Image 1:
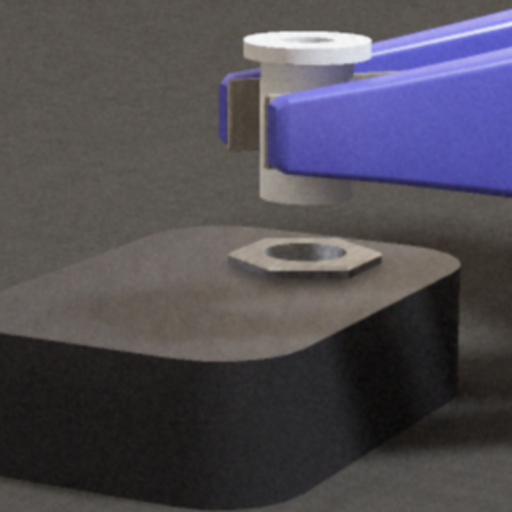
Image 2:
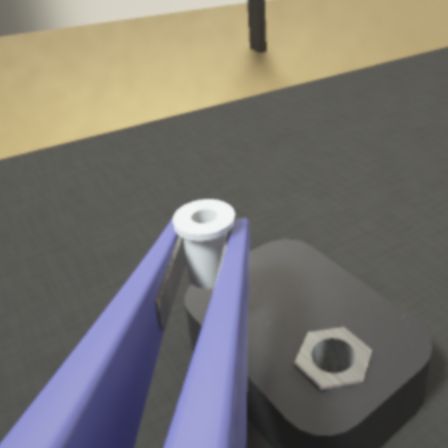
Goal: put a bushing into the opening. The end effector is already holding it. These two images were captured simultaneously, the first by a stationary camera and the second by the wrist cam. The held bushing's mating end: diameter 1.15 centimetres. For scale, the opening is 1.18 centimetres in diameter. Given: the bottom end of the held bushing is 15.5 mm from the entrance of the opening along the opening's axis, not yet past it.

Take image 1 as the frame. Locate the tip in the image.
(306, 195)
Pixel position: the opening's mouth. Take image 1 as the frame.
(305, 252)
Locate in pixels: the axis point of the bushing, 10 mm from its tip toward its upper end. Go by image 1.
(306, 115)
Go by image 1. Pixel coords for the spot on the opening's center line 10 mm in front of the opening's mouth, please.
(306, 181)
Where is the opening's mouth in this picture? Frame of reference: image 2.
(333, 355)
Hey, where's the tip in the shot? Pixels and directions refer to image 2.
(209, 274)
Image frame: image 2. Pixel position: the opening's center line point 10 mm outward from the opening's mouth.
(334, 327)
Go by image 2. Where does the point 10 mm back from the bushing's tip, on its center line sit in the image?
(206, 245)
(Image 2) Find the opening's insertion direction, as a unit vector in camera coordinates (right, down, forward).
[0.00, 0.90, 0.45]
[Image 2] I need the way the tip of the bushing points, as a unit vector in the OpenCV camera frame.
[-0.01, 0.90, 0.45]
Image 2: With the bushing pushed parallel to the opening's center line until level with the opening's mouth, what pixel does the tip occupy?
(214, 316)
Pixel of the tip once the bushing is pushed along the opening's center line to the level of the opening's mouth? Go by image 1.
(304, 317)
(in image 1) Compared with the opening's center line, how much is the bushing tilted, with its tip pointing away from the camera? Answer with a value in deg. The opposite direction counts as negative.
-0.6
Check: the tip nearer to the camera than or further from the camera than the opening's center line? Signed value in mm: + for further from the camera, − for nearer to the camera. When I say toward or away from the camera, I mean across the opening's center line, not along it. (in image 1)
-36.8
